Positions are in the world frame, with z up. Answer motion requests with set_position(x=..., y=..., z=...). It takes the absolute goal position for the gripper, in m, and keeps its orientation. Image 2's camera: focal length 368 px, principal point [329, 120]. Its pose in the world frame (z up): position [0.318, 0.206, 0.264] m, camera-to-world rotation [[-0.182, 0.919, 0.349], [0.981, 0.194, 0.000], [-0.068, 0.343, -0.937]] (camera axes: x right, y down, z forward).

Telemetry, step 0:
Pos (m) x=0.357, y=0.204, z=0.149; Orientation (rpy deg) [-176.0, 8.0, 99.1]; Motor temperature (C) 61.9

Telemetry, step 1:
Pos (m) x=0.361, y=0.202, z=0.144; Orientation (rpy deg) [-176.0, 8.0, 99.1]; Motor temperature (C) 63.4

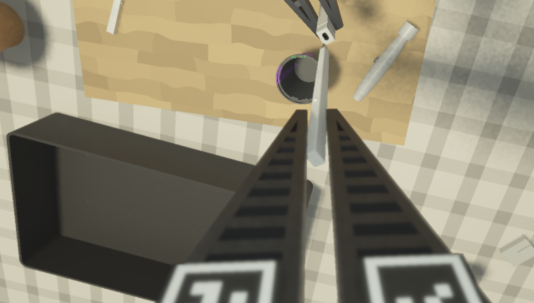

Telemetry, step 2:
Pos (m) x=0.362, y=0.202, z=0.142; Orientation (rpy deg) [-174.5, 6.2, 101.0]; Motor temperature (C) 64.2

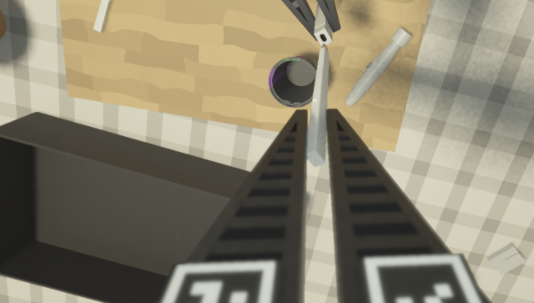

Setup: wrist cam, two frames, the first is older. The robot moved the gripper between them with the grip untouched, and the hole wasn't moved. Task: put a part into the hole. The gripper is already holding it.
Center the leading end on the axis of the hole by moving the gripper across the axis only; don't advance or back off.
set_position(x=0.363, y=0.201, z=0.142)
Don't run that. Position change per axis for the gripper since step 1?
x=0.001, y=0.000, z=-0.002
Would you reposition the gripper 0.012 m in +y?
set_position(x=0.362, y=0.214, z=0.142)
